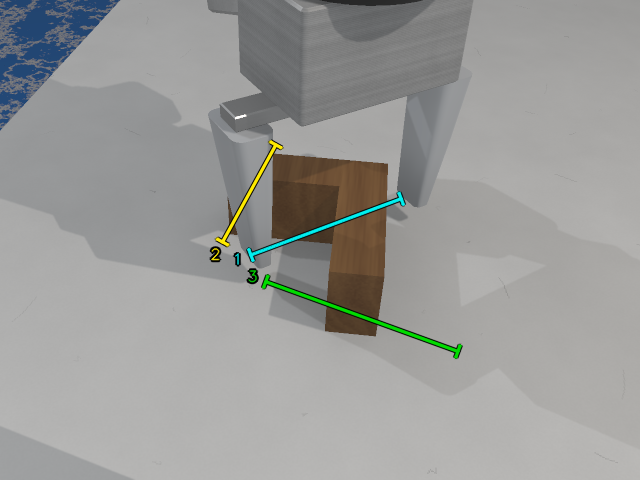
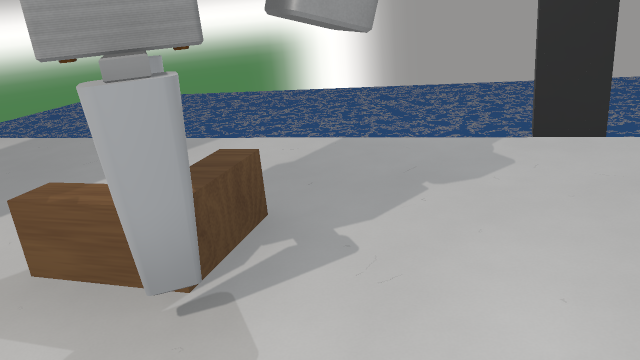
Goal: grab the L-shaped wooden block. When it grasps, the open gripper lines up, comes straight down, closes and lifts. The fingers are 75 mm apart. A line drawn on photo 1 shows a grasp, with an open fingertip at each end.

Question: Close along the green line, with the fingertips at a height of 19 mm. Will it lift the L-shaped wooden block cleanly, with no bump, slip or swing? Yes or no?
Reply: No
